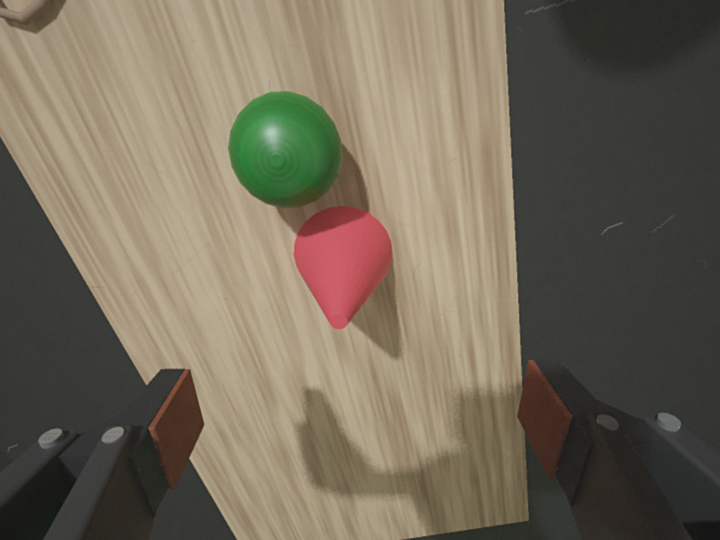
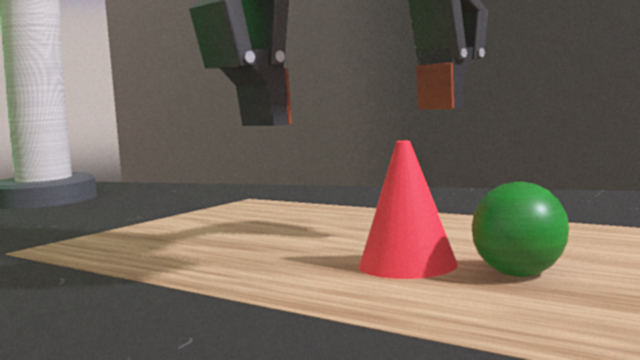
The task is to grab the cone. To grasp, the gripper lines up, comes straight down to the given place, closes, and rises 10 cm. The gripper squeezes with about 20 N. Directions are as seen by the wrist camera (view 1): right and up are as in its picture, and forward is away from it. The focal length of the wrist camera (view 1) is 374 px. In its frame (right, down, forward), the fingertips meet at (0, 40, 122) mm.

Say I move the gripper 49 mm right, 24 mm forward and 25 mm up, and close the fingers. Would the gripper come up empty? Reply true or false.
true

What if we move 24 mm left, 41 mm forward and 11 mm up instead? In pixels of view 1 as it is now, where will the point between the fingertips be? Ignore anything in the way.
(306, 338)
